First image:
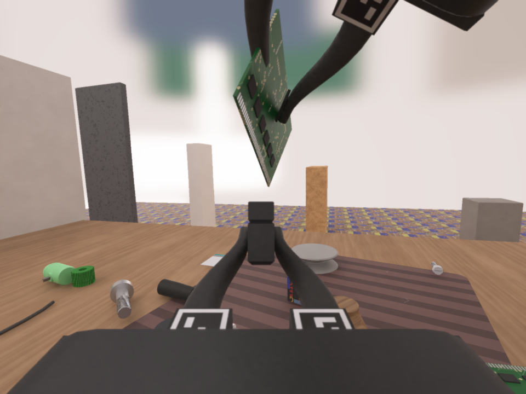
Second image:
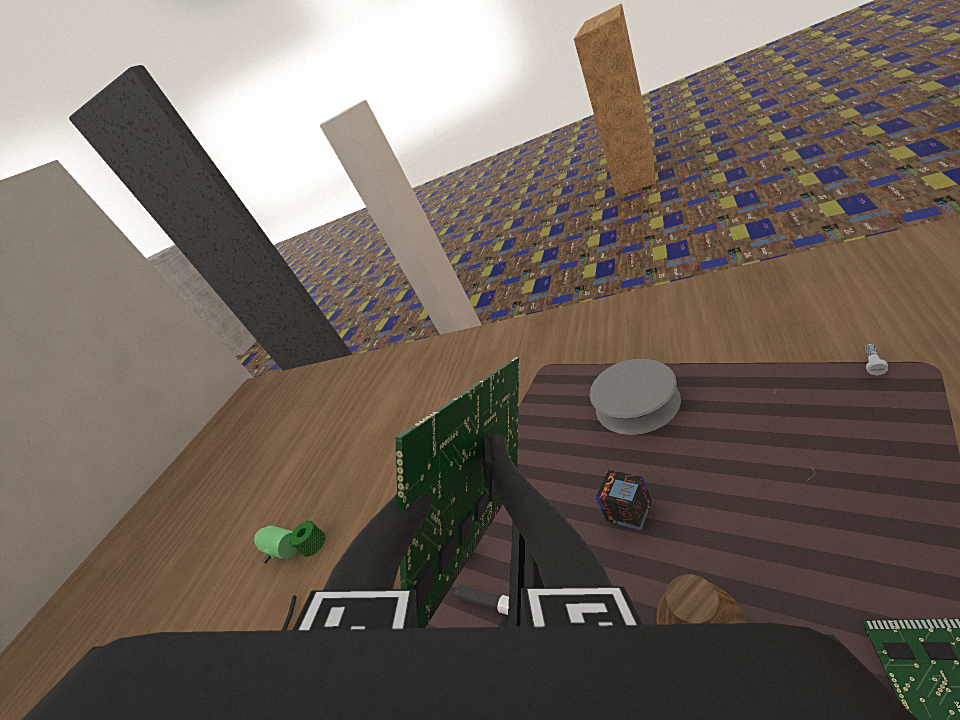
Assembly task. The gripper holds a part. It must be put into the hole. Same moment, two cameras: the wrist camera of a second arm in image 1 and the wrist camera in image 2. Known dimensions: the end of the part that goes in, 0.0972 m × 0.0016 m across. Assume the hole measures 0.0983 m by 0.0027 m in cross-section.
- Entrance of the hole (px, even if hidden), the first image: x=261, y=213
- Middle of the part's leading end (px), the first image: x=256, y=154
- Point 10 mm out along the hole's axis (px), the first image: x=261, y=196
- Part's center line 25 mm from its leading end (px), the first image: x=270, y=121
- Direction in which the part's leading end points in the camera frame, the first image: [-0.36, 0.89, -0.28]
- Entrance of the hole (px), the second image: x=520, y=612
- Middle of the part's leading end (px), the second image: x=476, y=543
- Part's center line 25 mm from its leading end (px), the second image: x=476, y=474
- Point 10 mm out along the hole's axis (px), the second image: x=510, y=591
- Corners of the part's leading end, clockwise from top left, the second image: x=511, y=484, x=515, y=484, x=413, y=646, x=408, y=645
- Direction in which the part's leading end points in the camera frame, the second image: [0.00, 0.98, 0.19]
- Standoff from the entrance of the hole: 35 mm
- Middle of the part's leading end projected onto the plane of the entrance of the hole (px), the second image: x=512, y=619
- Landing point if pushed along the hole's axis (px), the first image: x=256, y=212
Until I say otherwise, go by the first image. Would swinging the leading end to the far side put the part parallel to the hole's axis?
Yes
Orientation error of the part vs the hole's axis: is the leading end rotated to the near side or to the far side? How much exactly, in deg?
9° to the near side
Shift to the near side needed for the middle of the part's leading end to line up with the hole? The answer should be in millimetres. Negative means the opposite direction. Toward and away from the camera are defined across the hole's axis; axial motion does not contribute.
-2
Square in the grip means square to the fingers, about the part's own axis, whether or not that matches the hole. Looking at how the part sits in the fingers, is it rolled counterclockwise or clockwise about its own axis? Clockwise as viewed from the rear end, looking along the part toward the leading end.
Clockwise
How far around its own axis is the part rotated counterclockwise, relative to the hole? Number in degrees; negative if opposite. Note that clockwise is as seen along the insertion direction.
-12
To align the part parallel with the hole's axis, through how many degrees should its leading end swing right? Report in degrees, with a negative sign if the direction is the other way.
21
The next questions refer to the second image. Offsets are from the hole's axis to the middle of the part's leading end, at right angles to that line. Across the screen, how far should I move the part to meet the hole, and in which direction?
4 mm to the right
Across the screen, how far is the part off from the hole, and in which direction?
4 mm to the left
